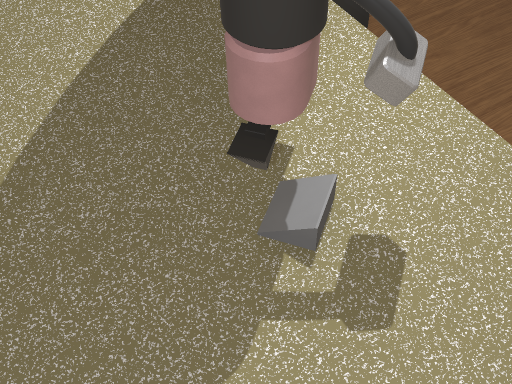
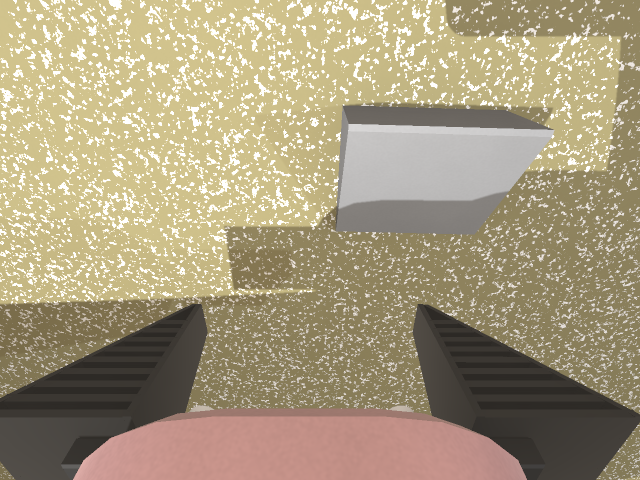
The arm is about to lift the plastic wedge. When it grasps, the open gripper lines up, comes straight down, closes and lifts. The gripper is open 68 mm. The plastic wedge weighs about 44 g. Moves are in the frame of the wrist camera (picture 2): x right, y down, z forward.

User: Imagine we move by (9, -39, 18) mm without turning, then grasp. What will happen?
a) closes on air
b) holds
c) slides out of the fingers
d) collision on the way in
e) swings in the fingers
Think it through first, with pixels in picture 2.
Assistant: Open fingertips: (243, 204) and (425, 204)
Their height above the table: 11 mm
Way in: a finger hits the plastic wedge at (436, 195).
Answer: d
